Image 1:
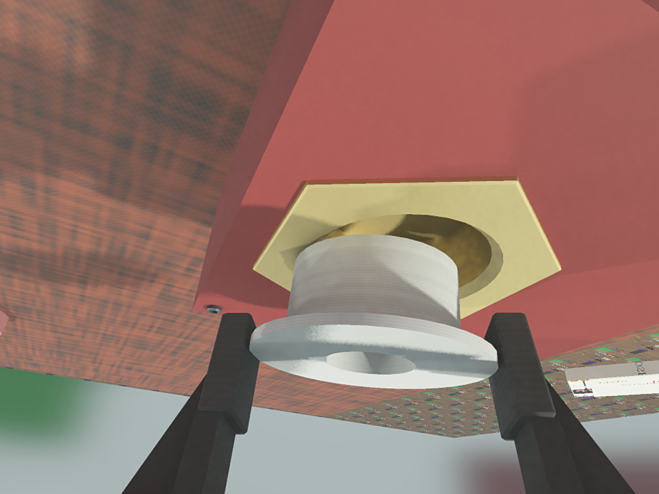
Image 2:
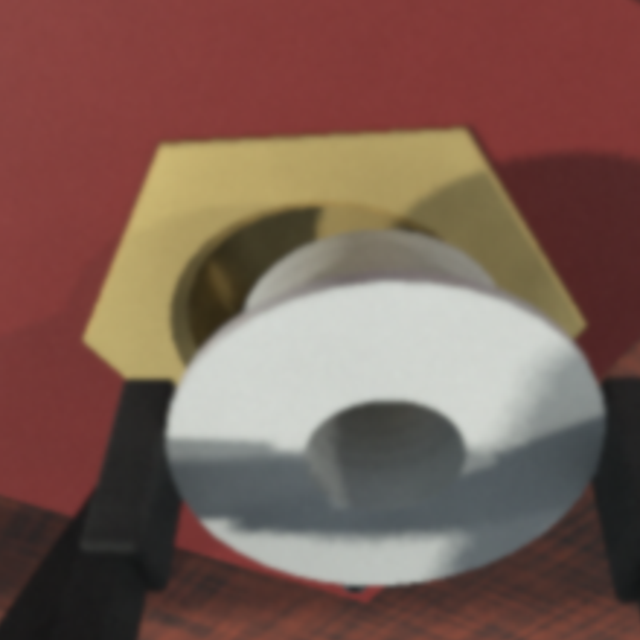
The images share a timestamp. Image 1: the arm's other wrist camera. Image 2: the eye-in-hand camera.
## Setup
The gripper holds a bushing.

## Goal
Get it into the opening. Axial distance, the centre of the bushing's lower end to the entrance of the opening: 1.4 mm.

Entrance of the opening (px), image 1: (401, 270)
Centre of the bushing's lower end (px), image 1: (374, 275)
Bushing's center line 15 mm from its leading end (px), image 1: (370, 341)
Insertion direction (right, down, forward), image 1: [0.05, -0.85, 0.52]
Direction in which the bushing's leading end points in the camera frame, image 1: [0.09, -0.88, 0.47]
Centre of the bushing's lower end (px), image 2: (372, 343)
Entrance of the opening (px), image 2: (328, 335)
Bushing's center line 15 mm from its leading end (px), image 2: (381, 427)
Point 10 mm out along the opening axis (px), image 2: (325, 389)
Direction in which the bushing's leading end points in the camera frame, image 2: [-0.01, -0.56, 0.83]
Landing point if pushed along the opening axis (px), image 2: (372, 336)
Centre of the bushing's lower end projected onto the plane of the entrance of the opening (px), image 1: (374, 269)
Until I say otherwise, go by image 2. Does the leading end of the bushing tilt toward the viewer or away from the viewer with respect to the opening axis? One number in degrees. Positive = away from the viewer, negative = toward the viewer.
2.9
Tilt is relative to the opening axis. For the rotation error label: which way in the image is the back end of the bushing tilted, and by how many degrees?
Right, 2.7°
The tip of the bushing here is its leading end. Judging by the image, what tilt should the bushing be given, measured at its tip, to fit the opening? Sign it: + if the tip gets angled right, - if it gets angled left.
2.7°
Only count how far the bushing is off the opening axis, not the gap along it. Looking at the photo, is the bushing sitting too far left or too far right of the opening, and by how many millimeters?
Too far right, 6 mm
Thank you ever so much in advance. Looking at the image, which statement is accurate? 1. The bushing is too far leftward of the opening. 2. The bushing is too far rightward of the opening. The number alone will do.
2
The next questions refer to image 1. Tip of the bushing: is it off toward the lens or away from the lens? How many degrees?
Toward the lens, 2.7°
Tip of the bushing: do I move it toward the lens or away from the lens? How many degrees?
Away from the lens, 2.7°
